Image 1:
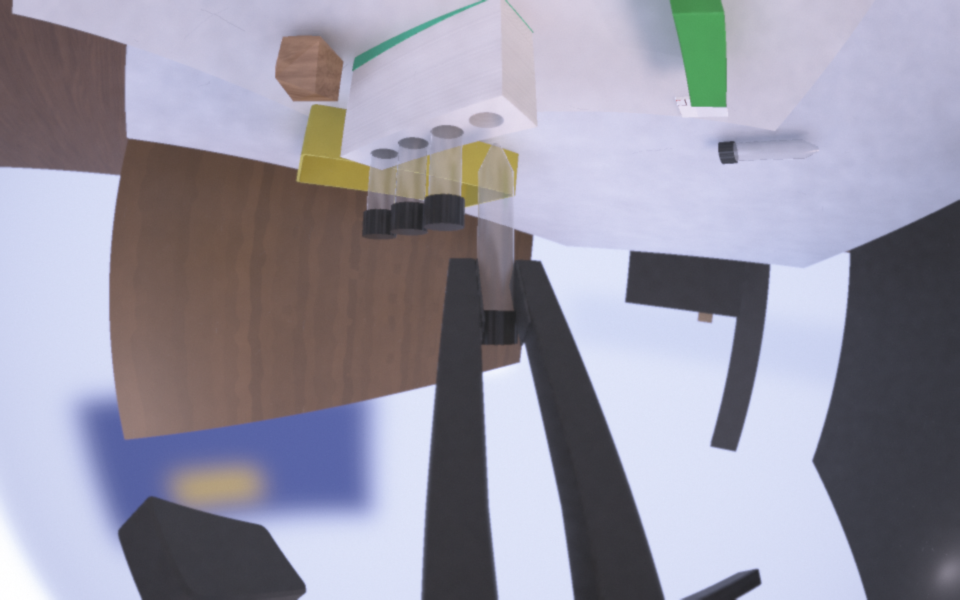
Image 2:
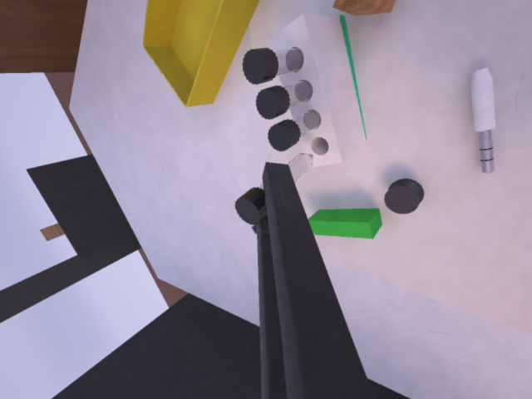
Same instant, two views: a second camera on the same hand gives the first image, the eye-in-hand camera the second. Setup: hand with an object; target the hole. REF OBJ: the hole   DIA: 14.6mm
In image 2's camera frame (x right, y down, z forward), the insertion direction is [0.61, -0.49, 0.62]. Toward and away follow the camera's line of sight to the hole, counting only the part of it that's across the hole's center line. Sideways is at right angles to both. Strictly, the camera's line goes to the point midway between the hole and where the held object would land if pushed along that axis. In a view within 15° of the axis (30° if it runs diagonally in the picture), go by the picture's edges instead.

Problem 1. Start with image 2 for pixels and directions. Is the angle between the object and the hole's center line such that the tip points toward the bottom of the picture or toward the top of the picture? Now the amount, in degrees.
2 deg up
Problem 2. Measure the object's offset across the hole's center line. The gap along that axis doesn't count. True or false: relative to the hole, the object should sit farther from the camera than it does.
False
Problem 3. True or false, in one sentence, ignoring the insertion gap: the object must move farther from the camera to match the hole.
False, it must not move farther from the camera.
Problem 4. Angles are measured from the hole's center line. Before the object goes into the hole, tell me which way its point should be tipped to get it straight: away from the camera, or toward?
Toward
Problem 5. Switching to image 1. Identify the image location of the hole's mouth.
[486, 120]
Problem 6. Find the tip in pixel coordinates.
[496, 144]
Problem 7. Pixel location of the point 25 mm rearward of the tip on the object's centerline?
[495, 202]
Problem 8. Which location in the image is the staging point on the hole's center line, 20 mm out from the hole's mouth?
[485, 164]
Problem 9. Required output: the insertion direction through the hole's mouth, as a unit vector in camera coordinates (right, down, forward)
[0.01, -1.00, -0.01]
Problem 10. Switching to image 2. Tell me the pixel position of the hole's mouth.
[319, 146]
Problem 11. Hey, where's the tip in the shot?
[311, 155]
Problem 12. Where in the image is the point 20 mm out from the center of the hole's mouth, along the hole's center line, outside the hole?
[307, 155]
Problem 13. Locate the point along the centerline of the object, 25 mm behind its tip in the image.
[295, 169]
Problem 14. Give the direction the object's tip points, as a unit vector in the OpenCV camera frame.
[0.57, -0.51, 0.64]
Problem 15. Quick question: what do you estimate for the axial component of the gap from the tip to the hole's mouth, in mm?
11
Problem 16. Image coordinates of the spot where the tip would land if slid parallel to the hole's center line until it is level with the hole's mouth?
[317, 150]
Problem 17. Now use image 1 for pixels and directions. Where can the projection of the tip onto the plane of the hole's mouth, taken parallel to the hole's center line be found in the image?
[496, 121]
